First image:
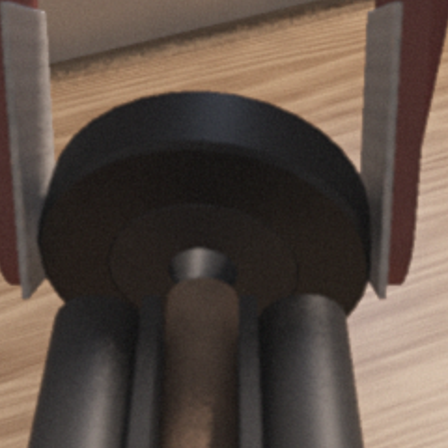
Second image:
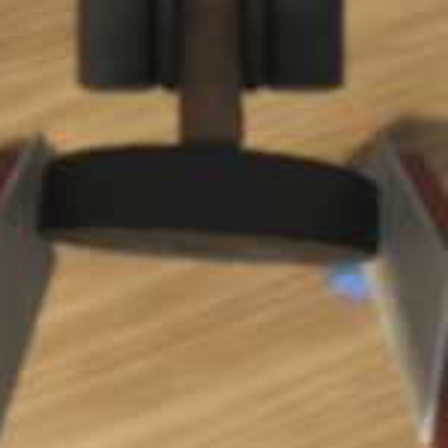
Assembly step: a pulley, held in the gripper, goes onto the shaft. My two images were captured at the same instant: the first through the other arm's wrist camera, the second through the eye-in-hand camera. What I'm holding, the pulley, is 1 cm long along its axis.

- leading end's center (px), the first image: [203, 272]
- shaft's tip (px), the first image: [202, 297]
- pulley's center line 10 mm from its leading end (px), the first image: [208, 221]
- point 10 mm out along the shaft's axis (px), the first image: [204, 245]
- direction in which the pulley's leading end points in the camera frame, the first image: [-0.07, 0.80, -0.59]
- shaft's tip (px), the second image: [210, 147]
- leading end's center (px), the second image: [211, 179]
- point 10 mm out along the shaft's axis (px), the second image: [210, 216]
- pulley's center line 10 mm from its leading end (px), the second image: [206, 249]
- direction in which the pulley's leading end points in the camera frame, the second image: [0.07, -0.98, 0.17]
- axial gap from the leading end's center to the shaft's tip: 4.7 mm
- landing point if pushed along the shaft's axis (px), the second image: [211, 147]
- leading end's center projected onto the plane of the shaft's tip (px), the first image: [202, 297]
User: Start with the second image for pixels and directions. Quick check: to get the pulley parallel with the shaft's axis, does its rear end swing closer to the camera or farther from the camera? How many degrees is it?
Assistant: 2.2° farther
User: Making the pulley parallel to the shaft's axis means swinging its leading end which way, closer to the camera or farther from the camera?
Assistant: closer
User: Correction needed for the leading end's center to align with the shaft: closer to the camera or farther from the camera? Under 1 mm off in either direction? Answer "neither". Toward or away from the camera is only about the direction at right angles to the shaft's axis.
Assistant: neither
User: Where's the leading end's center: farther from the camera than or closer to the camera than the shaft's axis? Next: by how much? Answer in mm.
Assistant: 0.0 mm
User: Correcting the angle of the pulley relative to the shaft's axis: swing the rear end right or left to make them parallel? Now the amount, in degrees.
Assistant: 3.7° right
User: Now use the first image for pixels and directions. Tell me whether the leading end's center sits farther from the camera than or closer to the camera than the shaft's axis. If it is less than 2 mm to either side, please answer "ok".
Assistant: ok
